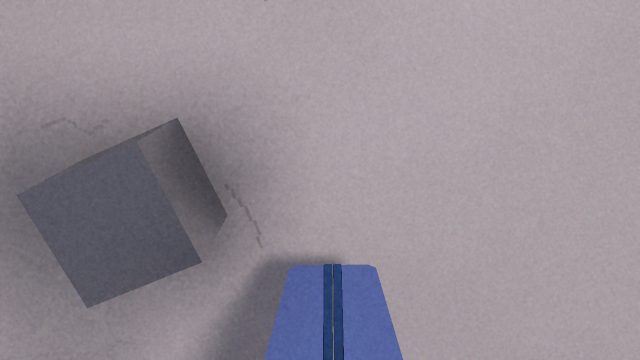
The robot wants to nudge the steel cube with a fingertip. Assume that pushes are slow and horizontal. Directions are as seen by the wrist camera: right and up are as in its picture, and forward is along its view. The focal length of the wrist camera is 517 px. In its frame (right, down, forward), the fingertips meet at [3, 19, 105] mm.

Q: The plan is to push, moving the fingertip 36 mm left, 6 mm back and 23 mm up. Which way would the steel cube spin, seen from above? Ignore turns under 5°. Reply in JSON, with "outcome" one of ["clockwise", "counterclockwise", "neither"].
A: {"outcome": "counterclockwise"}
